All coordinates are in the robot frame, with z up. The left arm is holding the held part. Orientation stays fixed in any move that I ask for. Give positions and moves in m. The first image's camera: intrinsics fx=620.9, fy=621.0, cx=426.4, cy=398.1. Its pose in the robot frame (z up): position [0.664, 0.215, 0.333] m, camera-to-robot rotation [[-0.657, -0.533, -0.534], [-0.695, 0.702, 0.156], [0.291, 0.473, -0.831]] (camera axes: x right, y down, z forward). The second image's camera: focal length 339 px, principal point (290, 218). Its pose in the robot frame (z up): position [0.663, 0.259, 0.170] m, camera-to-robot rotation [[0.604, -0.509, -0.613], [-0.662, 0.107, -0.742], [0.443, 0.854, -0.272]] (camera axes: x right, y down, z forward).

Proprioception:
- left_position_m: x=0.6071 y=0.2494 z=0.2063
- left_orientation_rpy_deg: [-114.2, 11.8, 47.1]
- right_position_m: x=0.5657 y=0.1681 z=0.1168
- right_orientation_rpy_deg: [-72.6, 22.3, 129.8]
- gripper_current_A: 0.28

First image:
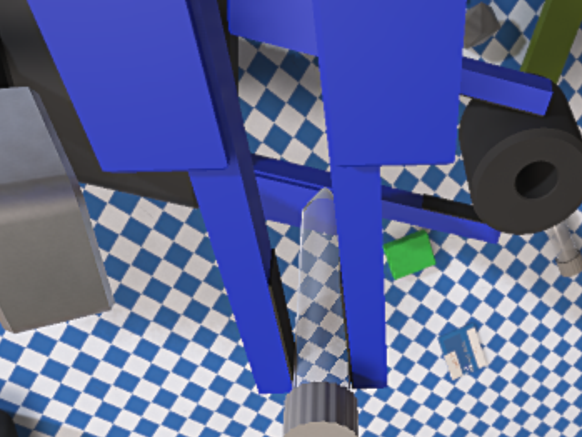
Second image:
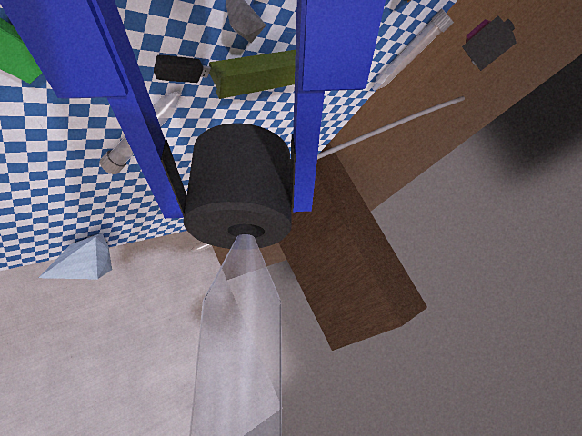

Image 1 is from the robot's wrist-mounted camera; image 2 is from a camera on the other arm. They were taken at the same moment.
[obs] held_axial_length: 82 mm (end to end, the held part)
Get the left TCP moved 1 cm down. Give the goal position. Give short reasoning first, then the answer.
Now at x=0.6071 y=0.2494 z=0.2063
Move by x=0.0000 y=0.0000 z=-0.0100
x: 0.6071 + 0.0000 = 0.6071
y: 0.2494 + 0.0000 = 0.2494
z: 0.2063 - 0.0100 = 0.1963
Answer: x=0.6071 y=0.2494 z=0.1963
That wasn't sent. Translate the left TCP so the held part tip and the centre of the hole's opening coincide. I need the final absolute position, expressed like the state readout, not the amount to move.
x=0.5502 y=0.1970 z=0.1819
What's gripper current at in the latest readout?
0.28 A
